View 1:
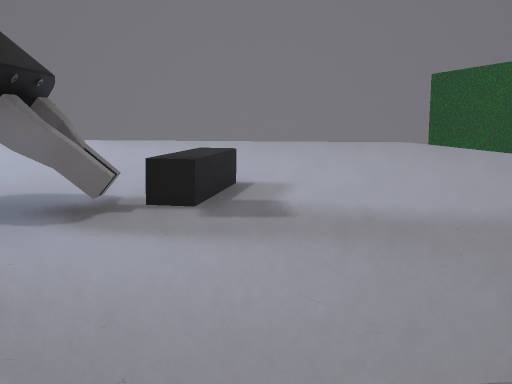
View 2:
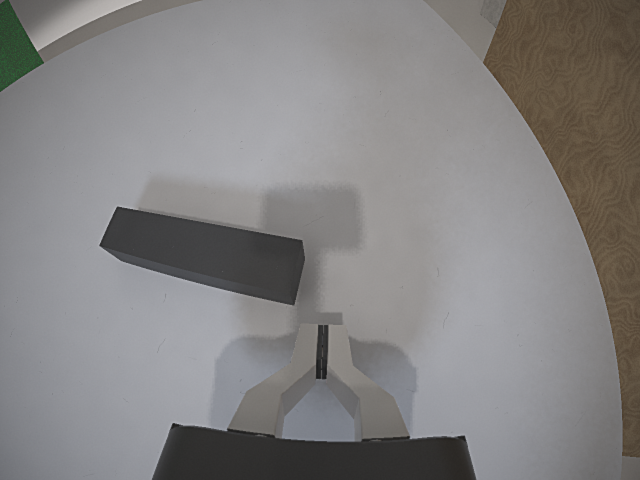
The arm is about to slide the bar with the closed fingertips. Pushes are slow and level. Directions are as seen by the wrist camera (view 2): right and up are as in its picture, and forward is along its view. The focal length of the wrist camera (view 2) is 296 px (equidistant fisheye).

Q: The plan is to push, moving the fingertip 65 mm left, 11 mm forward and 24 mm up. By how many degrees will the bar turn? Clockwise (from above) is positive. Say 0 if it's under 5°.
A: 0
